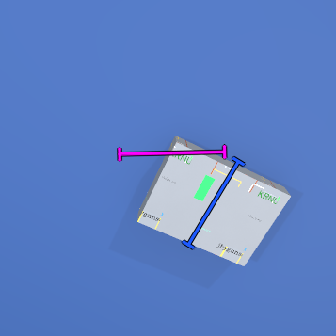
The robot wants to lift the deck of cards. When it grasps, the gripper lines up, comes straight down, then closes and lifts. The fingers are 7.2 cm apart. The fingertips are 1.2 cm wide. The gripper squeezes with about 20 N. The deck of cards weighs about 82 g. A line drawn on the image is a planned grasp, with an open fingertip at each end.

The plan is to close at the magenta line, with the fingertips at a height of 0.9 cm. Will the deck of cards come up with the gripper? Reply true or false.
false
